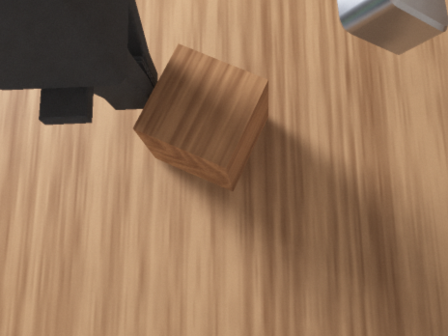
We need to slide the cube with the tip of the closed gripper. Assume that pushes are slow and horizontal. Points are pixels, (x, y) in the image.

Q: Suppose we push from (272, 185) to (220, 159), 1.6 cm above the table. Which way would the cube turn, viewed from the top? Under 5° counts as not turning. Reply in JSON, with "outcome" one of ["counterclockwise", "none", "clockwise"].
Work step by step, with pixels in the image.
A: In the image, it goes mostly left.
The center of mass is at (207, 122). Projected to the push's height, it's at (209, 127).
The push's line passes below the center of mass.
Pushing left, below the center of mass, turns it clockwise.
Answer: {"outcome": "clockwise"}
